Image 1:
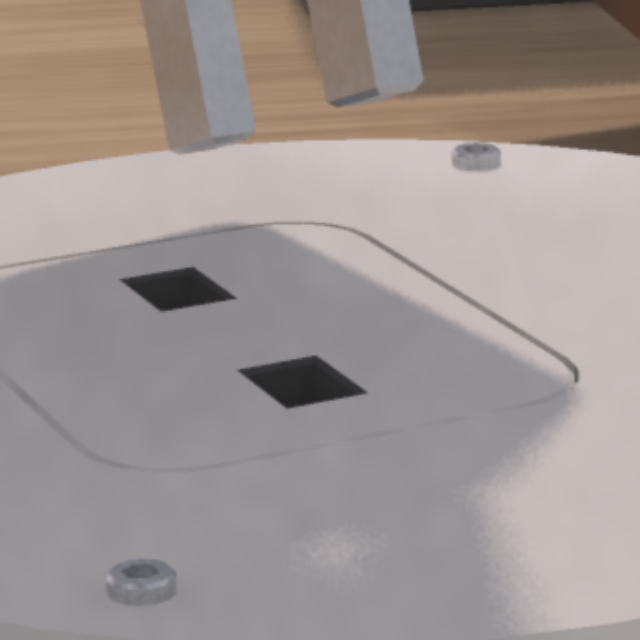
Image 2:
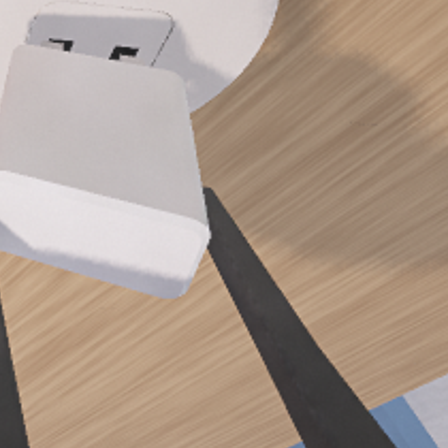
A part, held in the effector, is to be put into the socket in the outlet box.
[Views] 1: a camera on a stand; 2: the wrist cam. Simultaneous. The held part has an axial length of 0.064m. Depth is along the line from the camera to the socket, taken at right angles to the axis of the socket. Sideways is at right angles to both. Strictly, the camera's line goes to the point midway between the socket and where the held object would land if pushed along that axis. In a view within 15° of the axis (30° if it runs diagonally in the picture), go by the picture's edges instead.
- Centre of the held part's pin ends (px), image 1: (291, 124)
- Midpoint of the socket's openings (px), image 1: (237, 333)
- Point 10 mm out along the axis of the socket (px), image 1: (232, 197)
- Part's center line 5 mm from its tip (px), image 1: (278, 55)
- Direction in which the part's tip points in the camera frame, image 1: [0.19, 0.97, 0.12]
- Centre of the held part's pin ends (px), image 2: (90, 53)
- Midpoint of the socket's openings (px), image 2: (91, 50)
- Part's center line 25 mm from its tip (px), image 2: (88, 110)
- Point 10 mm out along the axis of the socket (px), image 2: (103, 72)
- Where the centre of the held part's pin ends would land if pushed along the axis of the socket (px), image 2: (76, 28)
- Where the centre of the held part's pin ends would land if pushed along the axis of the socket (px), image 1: (295, 282)
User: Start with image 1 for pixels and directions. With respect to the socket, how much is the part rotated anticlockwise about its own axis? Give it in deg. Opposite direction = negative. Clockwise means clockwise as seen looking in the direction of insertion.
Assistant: 10.5
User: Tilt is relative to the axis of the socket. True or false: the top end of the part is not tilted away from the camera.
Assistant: False
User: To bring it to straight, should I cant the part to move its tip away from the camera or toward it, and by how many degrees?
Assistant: Tip away from the camera, 19.6°
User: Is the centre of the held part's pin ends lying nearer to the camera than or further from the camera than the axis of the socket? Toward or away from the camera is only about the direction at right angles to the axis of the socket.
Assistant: Further
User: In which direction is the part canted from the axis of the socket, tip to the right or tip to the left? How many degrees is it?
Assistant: 9.2° right
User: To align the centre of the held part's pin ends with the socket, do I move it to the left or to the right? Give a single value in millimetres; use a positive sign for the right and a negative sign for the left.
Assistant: -4
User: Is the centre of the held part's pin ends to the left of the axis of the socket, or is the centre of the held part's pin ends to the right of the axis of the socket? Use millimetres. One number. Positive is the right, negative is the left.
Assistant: 4
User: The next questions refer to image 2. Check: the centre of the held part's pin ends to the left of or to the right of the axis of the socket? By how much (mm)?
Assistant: 1 mm left
